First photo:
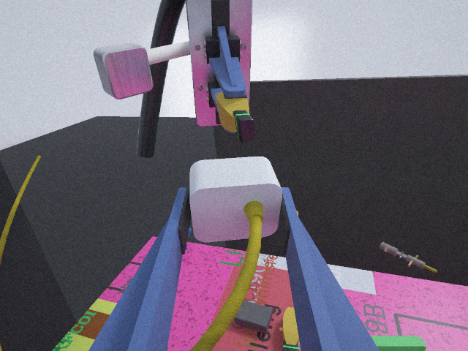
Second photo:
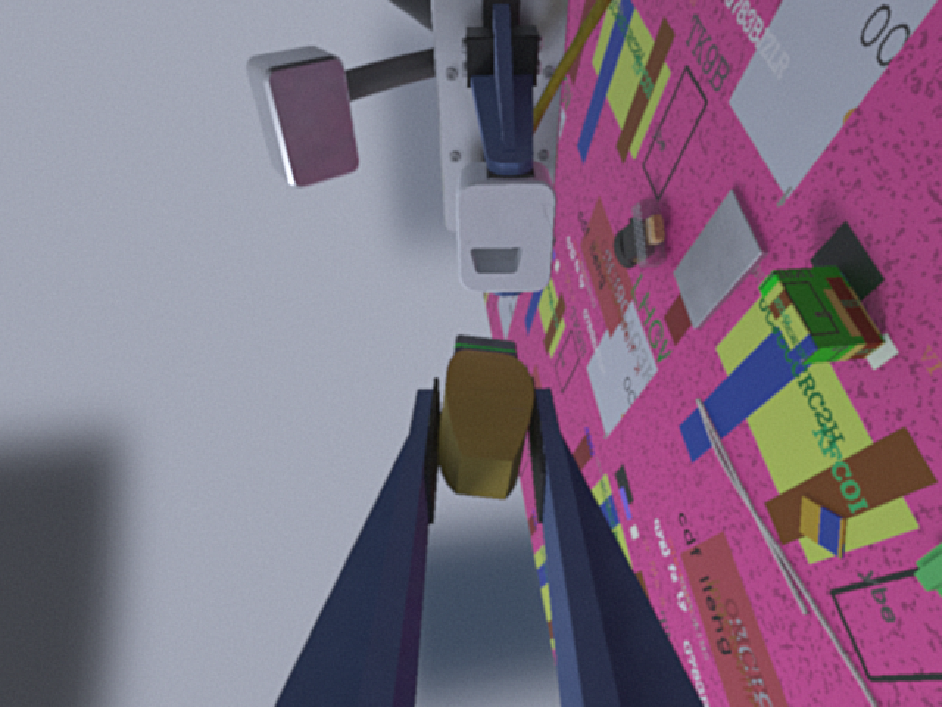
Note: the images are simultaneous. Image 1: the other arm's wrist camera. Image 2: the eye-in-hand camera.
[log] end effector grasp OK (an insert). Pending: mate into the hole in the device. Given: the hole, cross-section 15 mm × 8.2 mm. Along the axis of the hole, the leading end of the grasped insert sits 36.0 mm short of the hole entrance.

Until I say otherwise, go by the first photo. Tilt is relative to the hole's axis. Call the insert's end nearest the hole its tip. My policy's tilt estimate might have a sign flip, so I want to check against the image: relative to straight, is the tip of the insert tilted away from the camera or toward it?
The tip is tilted away from the camera.

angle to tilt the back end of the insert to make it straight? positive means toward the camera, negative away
-3.1°

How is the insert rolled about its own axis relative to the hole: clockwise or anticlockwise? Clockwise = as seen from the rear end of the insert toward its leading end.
Clockwise

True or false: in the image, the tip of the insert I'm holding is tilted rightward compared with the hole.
True

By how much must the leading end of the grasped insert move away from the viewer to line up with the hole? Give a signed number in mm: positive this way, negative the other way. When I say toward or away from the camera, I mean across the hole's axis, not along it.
1.8

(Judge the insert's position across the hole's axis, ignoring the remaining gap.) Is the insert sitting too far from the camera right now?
No
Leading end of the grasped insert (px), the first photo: [247, 131]
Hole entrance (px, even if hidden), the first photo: [245, 178]
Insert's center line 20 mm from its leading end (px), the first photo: [236, 115]
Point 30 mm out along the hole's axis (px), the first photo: [236, 143]
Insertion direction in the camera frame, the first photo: [0.12, 0.58, -0.80]
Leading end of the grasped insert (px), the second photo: [484, 351]
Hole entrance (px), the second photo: [496, 261]
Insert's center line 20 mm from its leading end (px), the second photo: [484, 391]
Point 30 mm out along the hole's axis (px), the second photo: [499, 314]
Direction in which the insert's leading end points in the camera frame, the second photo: [0.02, -0.43, 0.90]
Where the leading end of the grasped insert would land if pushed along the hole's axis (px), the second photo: [483, 282]
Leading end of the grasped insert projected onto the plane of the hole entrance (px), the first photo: [261, 169]
